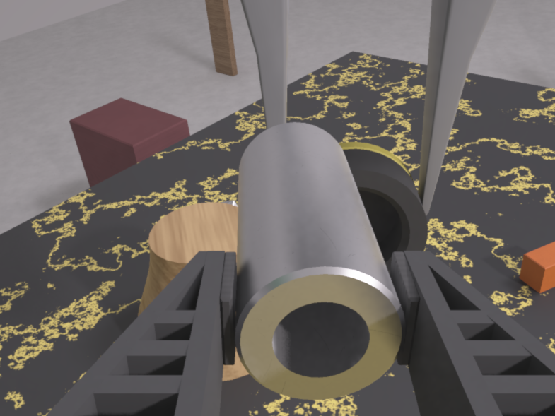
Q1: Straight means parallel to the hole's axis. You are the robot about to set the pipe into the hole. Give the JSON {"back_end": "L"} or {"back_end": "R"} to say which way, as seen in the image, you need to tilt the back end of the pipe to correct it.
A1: {"back_end": "L"}
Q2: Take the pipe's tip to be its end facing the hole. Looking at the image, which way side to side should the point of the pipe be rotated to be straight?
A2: Right
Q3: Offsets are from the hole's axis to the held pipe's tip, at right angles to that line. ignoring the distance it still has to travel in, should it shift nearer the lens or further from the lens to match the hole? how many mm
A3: further from the lens, 27.5 mm
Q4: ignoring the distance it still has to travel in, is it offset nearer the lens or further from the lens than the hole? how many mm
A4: nearer the lens, 27.5 mm
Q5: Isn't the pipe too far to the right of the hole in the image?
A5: No
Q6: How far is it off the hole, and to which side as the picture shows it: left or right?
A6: 16.4 mm to the left
